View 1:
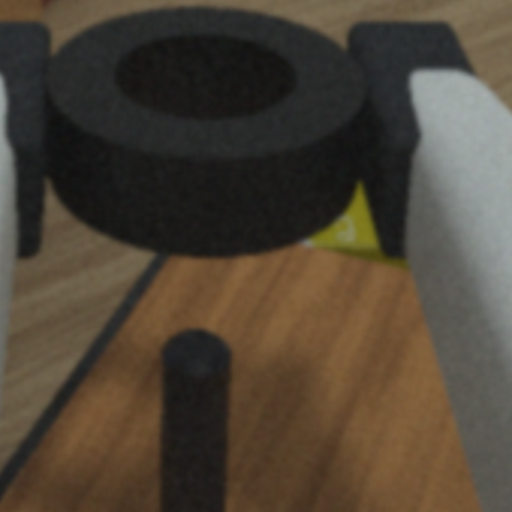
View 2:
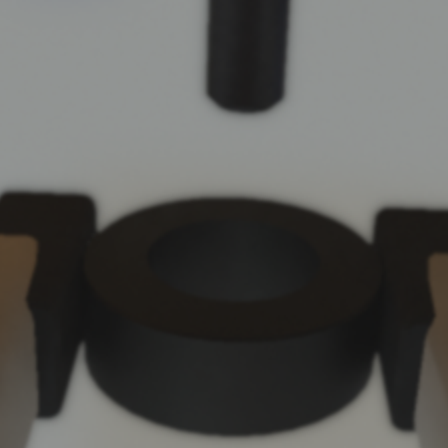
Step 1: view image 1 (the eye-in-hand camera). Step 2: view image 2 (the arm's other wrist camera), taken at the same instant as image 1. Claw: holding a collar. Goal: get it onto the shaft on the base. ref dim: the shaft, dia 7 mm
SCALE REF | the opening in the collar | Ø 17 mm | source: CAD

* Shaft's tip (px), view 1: (196, 344)
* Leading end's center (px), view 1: (202, 168)
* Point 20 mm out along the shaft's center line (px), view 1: (201, 170)
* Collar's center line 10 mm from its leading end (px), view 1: (204, 77)
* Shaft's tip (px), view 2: (244, 104)
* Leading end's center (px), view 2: (234, 257)
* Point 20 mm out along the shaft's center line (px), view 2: (235, 304)
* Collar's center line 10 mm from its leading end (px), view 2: (230, 343)
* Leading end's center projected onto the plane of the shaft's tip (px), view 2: (241, 87)
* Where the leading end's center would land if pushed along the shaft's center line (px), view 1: (198, 316)
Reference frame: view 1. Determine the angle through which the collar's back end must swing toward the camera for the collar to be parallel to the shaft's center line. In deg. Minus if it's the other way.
0
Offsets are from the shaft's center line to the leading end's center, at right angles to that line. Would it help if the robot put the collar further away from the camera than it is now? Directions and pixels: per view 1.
No
